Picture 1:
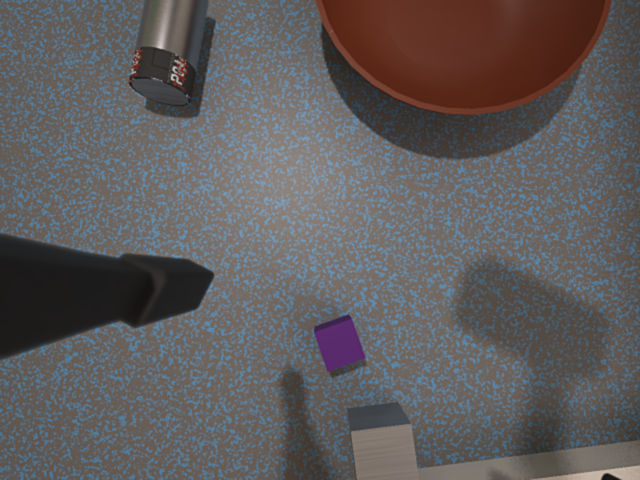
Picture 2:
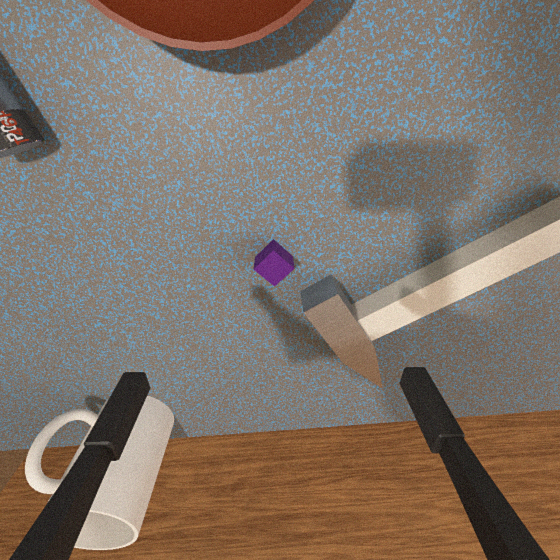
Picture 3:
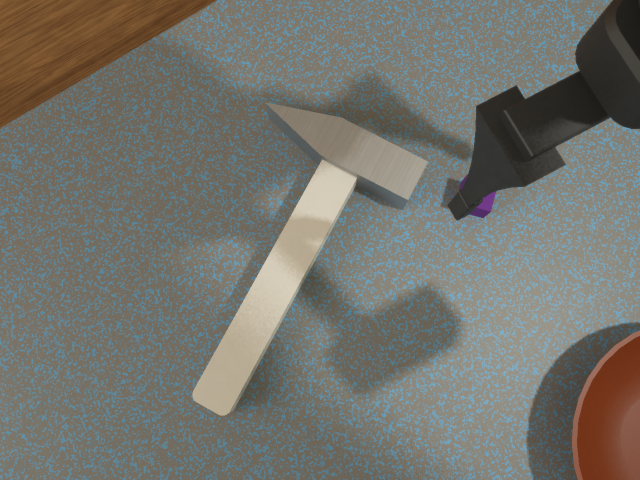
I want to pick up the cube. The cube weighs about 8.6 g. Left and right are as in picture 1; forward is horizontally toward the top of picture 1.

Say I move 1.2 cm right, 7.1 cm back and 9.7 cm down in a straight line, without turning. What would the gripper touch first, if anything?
Nothing
